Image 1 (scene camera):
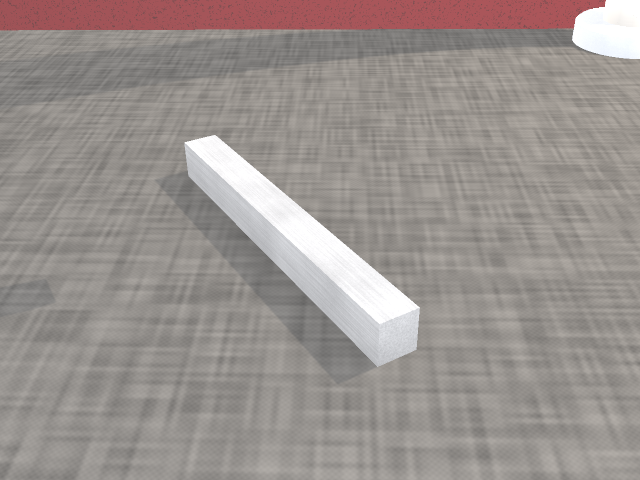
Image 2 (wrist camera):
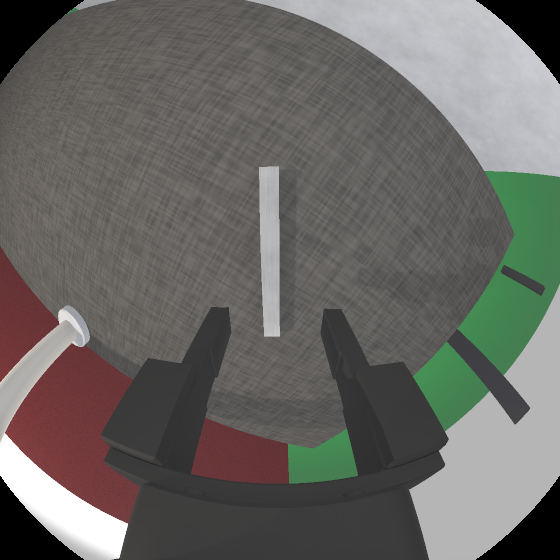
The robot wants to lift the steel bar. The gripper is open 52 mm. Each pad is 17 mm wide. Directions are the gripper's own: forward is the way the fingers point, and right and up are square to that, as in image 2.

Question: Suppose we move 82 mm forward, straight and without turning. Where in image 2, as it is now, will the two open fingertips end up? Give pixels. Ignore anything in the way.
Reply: (248, 271) and (305, 272)

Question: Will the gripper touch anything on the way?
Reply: No
